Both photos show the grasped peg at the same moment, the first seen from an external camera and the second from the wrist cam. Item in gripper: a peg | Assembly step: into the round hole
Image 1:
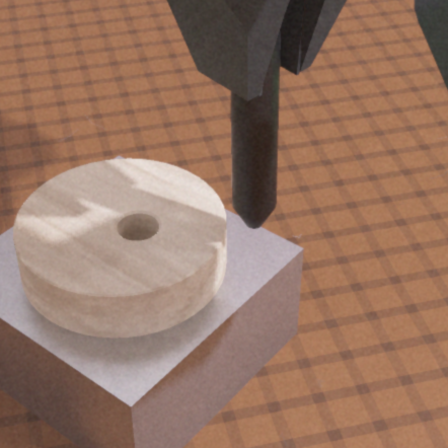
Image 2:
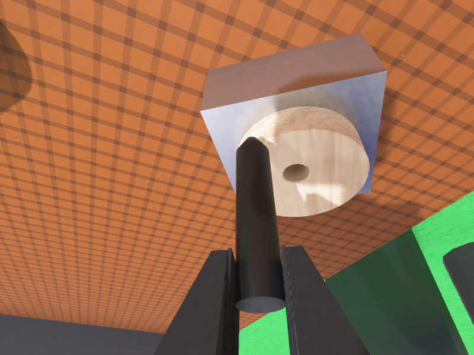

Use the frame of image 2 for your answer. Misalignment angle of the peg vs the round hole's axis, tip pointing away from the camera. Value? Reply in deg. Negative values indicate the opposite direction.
-0.3
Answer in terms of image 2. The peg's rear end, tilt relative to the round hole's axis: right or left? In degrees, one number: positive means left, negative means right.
-1.4
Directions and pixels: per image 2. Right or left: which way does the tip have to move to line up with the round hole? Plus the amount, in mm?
16 mm right
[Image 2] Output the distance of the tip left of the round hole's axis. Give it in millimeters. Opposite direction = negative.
16
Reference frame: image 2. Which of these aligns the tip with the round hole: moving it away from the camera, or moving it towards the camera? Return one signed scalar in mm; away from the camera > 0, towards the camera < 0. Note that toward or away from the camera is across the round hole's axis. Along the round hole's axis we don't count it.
29
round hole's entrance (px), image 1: [137, 225]
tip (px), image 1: [254, 223]
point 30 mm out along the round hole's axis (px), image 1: [131, 136]
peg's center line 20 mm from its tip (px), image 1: [254, 163]
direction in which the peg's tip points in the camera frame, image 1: [0.03, 0.76, 0.65]
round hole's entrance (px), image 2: [296, 174]
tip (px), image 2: [251, 141]
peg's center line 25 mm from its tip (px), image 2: [254, 194]
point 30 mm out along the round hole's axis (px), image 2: [305, 232]
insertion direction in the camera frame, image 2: [0.02, -0.74, 0.67]
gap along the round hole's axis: 7 mm
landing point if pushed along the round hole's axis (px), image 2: [251, 128]
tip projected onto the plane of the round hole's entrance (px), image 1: [253, 243]
